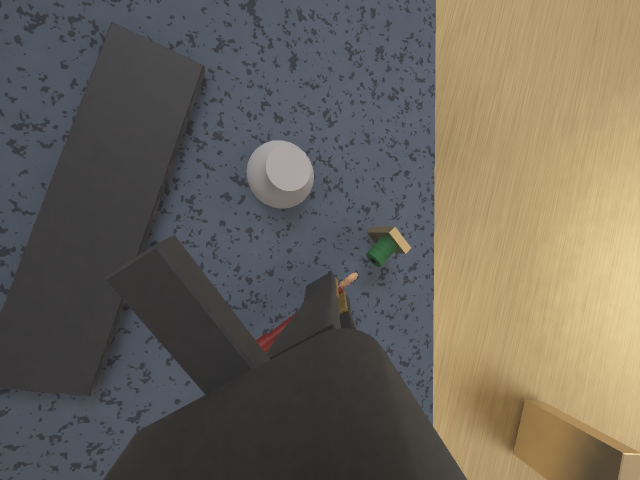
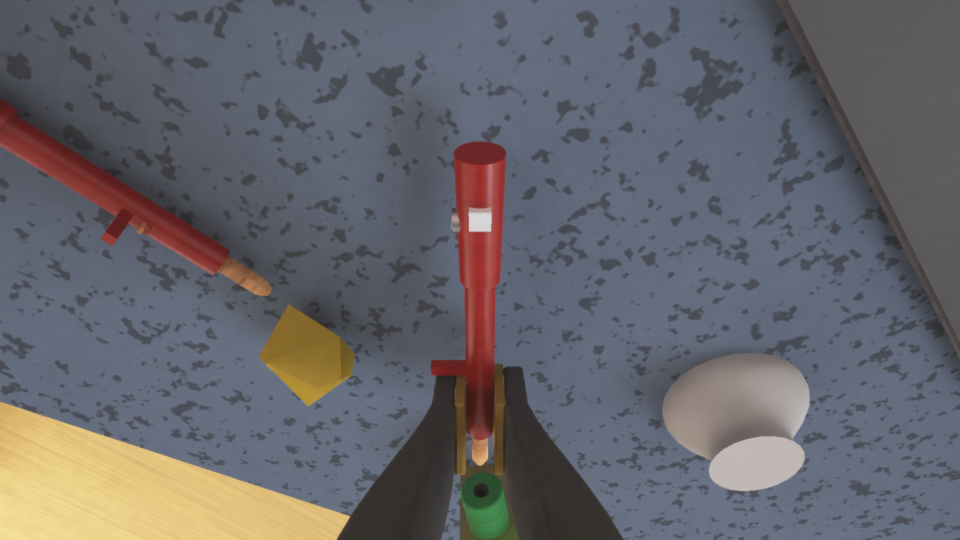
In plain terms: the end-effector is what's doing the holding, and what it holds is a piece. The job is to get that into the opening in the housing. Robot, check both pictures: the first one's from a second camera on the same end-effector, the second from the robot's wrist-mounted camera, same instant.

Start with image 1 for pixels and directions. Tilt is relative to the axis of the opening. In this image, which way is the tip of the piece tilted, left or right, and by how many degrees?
Right, 9 degrees

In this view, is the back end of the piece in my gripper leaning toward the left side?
Yes

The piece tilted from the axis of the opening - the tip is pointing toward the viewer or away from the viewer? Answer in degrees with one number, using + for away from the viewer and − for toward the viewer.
0

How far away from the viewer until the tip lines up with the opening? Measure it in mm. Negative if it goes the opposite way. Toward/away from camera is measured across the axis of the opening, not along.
0.6

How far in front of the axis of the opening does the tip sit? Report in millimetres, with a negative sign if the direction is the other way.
0.6

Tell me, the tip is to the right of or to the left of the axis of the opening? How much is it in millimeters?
Left, 1.2 mm

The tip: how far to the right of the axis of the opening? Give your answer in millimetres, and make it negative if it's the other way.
-1.2
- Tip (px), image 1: (357, 273)
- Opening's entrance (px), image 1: (372, 260)
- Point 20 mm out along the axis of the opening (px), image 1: (346, 288)
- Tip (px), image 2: (480, 462)
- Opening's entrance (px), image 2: (481, 490)
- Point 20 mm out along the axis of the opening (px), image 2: (467, 439)
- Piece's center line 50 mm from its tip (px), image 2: (480, 287)
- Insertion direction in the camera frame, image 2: [0.15, 0.76, 0.63]
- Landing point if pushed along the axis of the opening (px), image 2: (486, 489)
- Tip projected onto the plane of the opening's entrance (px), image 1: (371, 258)

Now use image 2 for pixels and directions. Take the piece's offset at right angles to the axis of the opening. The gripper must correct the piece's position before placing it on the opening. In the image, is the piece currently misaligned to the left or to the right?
To the right
